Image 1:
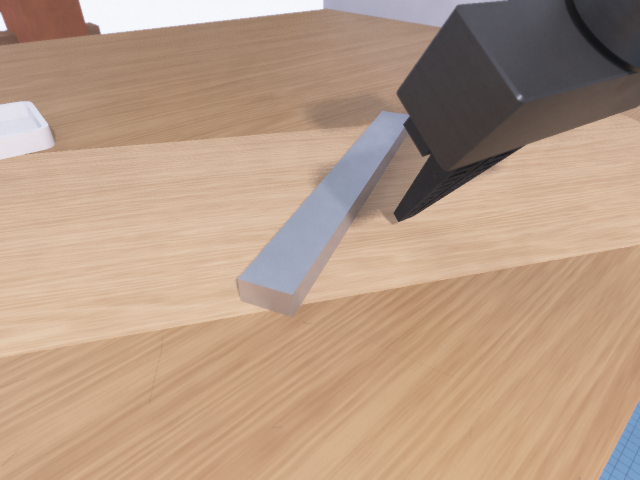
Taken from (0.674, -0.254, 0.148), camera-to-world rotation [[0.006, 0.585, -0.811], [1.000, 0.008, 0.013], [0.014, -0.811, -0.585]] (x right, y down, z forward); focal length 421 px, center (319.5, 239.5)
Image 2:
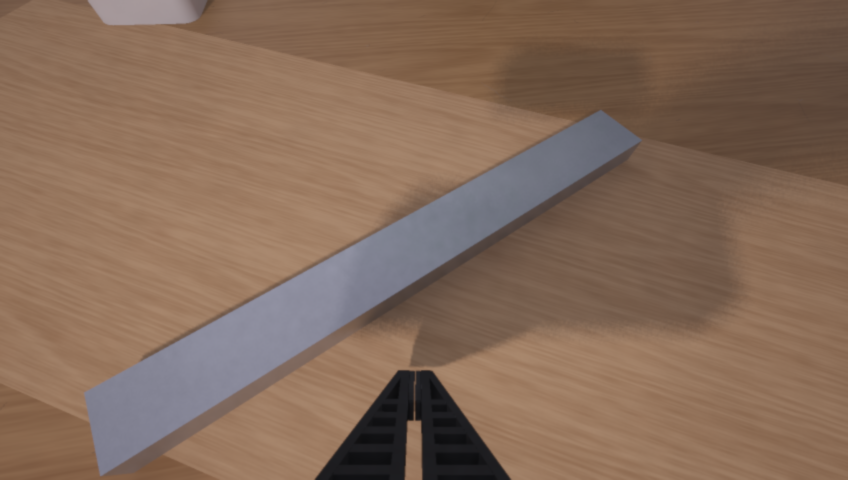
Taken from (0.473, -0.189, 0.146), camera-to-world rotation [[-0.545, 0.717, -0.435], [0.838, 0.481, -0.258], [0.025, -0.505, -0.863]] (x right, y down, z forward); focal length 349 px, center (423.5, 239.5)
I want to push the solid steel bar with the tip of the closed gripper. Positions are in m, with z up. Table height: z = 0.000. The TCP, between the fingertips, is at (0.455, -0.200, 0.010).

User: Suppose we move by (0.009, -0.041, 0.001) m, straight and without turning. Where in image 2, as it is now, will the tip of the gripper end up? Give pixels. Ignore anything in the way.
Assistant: (314, 336)

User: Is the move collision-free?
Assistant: No
